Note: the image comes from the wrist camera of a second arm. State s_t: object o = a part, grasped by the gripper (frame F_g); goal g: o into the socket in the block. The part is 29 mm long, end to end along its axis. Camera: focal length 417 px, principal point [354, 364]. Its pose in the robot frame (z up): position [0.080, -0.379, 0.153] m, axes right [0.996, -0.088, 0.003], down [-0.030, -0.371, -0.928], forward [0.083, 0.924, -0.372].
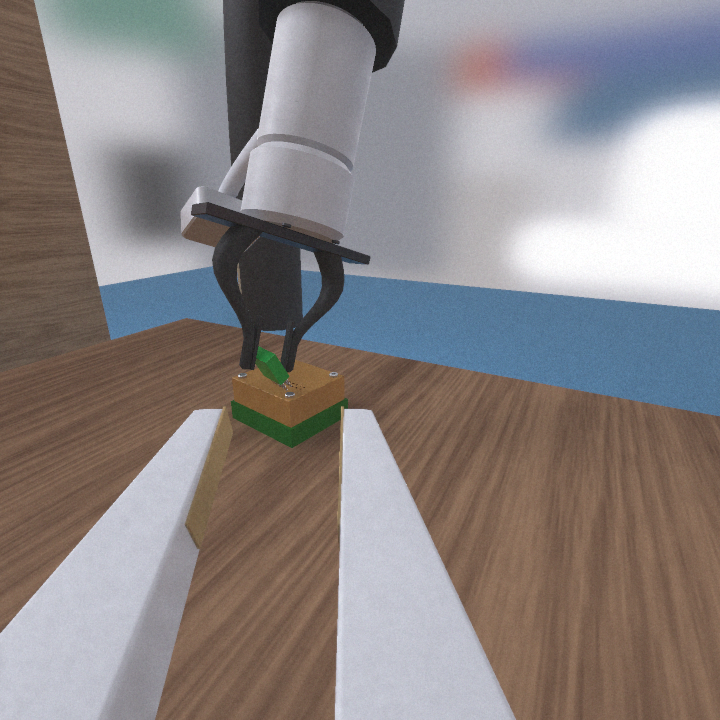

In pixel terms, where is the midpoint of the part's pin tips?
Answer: [282, 384]
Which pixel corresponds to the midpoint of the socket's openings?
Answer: [294, 385]
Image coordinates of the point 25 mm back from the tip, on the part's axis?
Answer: [264, 358]
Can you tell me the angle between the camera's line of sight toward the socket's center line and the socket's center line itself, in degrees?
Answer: 66°
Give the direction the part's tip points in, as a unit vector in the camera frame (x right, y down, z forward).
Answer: [0.31, 0.67, 0.68]
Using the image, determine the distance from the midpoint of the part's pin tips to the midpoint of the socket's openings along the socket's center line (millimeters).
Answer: 6.4 mm
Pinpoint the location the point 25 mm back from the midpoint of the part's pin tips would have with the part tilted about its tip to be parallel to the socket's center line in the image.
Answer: [279, 348]
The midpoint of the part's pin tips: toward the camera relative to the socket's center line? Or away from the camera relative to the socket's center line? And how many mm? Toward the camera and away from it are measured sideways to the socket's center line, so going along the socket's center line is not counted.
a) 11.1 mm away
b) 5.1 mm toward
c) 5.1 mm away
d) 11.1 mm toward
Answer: d
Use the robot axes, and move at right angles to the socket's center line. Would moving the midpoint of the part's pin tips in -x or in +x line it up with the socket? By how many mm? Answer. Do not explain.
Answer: +x, 7.3 mm
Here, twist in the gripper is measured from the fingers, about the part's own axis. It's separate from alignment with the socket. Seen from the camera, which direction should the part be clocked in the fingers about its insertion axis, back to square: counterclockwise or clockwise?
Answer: clockwise
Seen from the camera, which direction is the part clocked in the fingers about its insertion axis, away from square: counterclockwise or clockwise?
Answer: counterclockwise
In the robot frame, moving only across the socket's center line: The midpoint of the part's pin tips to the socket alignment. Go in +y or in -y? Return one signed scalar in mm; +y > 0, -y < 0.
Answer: 11.8
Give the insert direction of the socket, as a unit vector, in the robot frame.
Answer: [0.00, 0.00, -1.00]
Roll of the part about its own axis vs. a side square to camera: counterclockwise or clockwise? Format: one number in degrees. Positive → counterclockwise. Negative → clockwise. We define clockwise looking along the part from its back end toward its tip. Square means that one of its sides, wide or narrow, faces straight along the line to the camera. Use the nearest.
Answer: 18
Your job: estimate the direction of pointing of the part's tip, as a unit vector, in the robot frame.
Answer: [0.35, 0.35, -0.87]
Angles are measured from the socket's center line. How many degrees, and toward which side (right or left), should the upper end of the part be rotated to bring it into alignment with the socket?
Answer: 22° to the right
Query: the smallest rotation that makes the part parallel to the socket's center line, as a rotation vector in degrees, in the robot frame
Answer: [-21, 21, 0]
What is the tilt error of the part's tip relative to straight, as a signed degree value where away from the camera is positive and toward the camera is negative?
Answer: +20°
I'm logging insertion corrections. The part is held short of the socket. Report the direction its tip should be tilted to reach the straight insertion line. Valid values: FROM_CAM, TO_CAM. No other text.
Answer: TO_CAM
